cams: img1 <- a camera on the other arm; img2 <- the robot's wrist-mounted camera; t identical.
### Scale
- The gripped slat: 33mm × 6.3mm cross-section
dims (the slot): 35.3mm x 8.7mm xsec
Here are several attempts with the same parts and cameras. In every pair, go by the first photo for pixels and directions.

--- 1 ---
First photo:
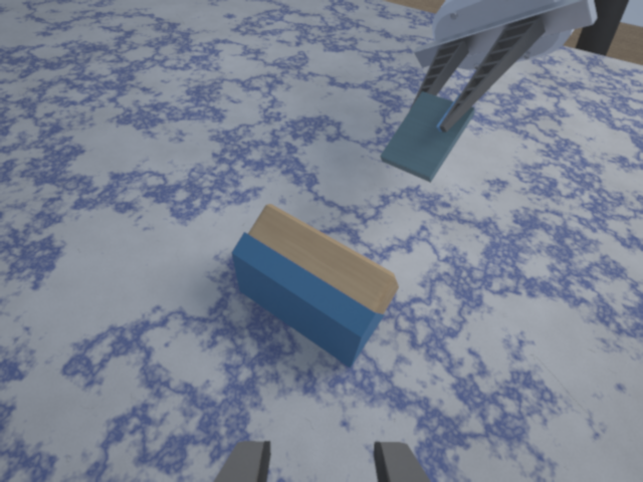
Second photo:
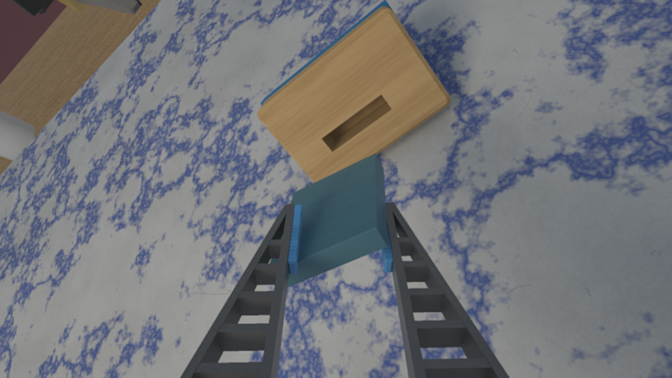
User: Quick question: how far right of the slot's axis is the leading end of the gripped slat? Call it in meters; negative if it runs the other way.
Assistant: 0.006

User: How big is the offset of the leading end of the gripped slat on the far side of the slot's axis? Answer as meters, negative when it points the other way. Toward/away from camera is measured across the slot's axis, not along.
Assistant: -0.003

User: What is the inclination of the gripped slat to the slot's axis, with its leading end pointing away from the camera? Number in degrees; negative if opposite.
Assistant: 1

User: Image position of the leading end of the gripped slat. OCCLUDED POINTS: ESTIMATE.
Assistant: (404, 169)

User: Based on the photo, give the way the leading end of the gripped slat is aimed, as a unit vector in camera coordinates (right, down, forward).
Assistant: [-0.55, 0.84, -0.05]

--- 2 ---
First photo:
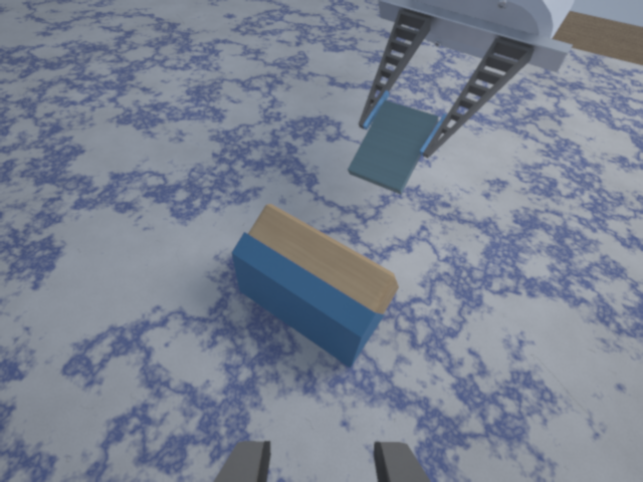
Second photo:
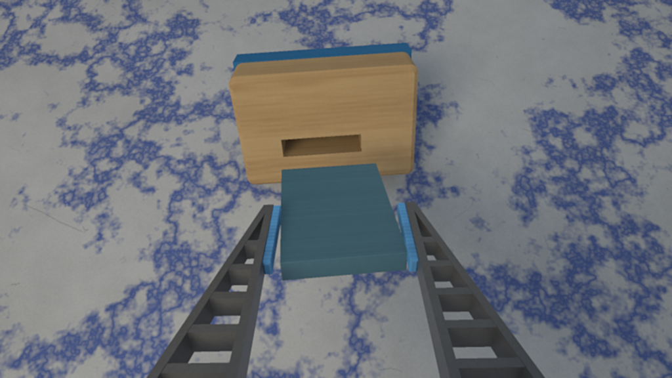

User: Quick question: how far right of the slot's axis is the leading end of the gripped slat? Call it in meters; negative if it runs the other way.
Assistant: -0.006

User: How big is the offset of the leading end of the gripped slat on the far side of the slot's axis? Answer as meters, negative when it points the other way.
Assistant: -0.009

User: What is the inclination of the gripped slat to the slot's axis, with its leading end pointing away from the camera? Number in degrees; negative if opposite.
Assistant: -1

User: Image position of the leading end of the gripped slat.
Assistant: (373, 182)

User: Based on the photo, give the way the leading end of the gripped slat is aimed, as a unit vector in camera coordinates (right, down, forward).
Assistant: [-0.47, 0.88, -0.08]
